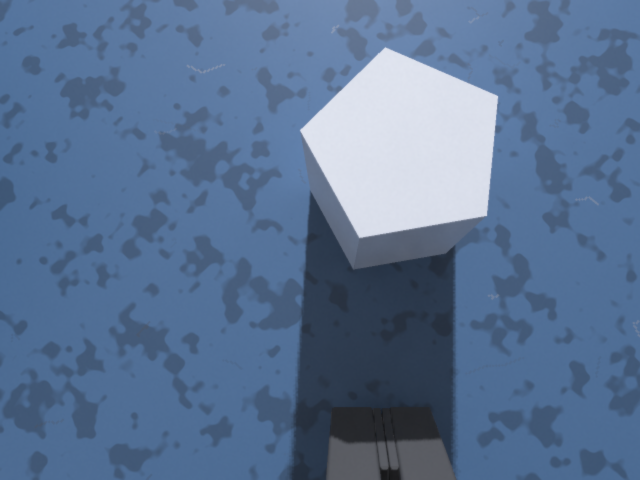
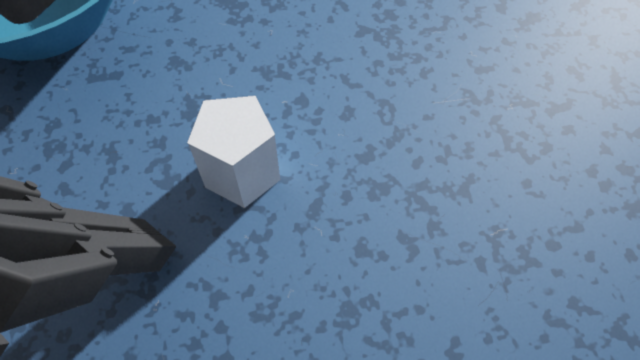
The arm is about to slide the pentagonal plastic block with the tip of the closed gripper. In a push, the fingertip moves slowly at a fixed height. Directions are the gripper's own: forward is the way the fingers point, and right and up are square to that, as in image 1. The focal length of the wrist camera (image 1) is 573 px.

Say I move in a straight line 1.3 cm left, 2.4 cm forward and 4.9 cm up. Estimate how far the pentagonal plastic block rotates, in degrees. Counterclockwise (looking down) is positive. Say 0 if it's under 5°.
-31

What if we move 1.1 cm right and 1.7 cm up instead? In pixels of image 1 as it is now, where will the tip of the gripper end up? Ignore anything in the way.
(430, 368)
